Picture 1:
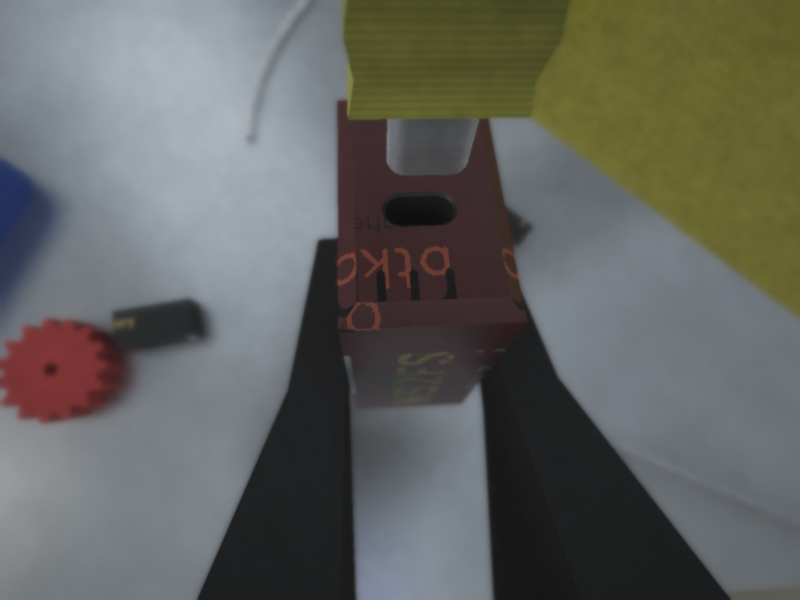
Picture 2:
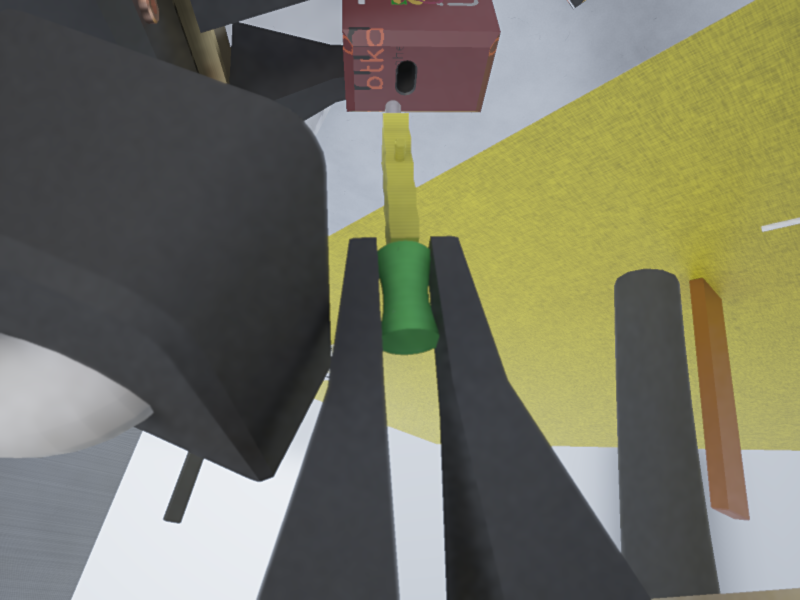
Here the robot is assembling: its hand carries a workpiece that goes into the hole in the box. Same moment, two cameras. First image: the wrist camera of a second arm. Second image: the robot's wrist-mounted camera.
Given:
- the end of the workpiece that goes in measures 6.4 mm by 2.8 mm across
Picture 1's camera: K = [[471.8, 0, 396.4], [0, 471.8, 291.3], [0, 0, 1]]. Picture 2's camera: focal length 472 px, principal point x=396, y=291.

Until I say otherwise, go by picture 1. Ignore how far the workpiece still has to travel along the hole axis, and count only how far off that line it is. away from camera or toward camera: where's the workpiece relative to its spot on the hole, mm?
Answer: toward camera, 3.4 mm

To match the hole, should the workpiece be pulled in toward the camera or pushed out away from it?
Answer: Pushed out
